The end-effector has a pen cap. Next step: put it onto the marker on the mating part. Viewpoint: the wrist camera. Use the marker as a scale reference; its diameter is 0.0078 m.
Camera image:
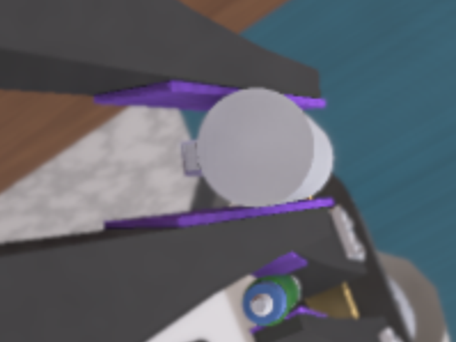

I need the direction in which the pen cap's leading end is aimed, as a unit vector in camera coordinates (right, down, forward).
[0.07, 0.02, 1.00]

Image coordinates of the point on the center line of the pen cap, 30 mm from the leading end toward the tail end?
[256, 148]

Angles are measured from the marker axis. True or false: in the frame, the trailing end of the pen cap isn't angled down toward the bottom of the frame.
False

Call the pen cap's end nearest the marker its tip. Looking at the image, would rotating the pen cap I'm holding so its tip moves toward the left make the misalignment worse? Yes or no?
No

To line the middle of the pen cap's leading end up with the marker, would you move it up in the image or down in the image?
Down

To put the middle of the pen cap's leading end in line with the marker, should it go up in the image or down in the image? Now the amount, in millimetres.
Down, 23.4 mm

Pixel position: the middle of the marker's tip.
[258, 306]

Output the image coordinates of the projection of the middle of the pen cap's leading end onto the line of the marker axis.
[252, 311]

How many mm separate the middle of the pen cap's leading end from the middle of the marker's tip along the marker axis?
Hard to tell when looking along the axis: roughly 2 to 15 mm. A look from the side would settle it.

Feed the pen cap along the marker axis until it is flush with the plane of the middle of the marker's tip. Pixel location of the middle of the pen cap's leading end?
[293, 168]

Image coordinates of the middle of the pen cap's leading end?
[290, 158]
